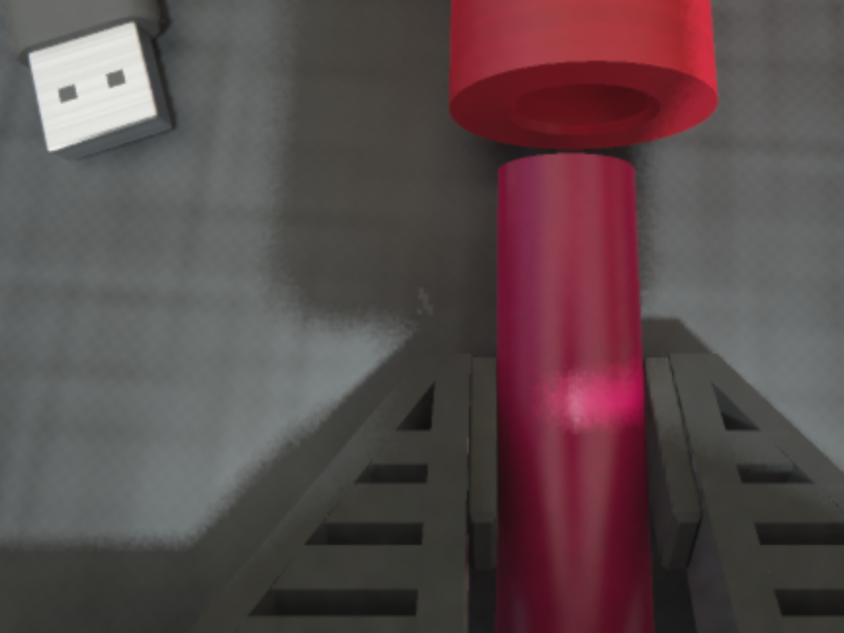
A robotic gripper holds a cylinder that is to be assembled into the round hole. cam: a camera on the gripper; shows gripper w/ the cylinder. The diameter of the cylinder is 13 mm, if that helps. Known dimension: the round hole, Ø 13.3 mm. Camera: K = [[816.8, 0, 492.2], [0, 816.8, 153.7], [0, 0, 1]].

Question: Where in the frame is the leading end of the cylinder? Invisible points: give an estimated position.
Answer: (565, 172)

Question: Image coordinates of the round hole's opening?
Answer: (581, 111)

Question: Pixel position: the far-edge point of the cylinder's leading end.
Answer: (566, 188)

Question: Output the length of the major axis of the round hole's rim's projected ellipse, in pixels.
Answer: 139 px

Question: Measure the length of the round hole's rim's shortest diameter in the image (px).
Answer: 45 px

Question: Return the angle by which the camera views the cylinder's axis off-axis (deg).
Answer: 75°

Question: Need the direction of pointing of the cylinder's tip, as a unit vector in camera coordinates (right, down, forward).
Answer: [0.01, -0.96, 0.28]

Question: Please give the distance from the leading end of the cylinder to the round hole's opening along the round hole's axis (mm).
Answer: 5.5 mm

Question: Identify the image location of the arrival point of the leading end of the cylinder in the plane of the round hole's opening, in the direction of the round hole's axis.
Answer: (564, 117)

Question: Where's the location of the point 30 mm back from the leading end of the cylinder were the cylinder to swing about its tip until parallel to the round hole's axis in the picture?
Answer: (573, 510)
